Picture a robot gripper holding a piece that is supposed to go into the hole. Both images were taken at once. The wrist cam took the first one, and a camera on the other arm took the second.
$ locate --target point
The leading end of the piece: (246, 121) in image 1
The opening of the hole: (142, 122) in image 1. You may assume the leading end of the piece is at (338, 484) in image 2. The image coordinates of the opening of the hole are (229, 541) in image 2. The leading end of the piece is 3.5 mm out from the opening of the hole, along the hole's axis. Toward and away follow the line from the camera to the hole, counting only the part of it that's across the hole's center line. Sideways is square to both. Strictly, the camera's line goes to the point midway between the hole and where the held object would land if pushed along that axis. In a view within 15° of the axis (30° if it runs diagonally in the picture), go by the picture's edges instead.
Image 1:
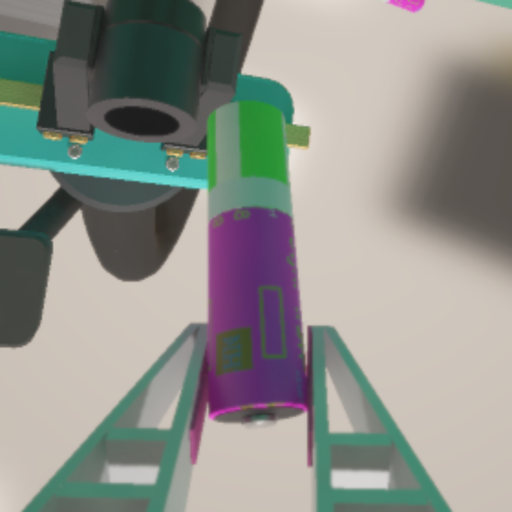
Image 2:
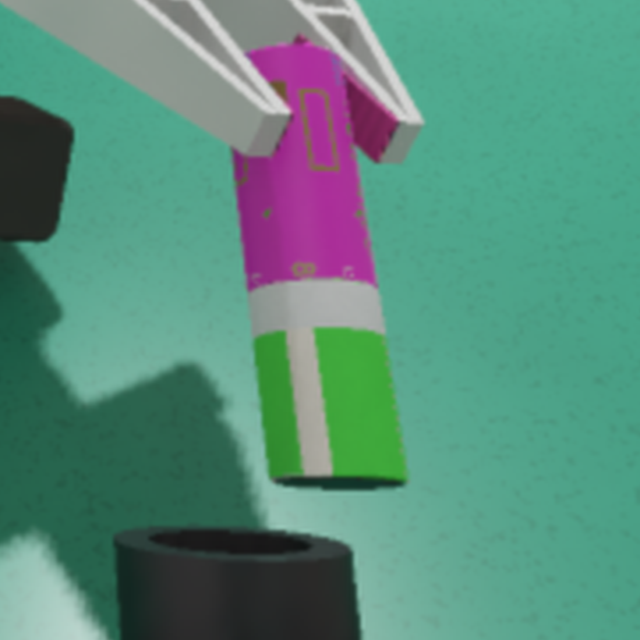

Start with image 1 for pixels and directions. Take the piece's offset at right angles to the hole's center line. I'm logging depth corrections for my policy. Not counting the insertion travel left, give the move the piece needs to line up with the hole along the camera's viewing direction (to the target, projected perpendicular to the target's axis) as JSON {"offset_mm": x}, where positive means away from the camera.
{"offset_mm": 13.4}

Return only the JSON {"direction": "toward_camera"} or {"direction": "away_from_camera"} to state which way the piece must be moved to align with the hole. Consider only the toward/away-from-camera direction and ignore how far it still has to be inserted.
{"direction": "away_from_camera"}

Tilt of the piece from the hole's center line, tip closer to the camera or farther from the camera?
farther

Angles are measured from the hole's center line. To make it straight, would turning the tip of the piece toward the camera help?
Yes

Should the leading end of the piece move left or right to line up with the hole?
left

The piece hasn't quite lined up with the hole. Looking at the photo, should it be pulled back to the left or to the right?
It should be pulled back to the left.

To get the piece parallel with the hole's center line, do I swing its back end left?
yes
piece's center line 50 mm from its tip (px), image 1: (259, 415)
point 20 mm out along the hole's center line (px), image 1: (129, 219)
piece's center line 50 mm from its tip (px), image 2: (280, 65)
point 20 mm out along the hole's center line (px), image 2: (210, 326)
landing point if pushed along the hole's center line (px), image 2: (342, 518)
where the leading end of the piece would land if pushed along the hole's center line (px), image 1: (247, 104)
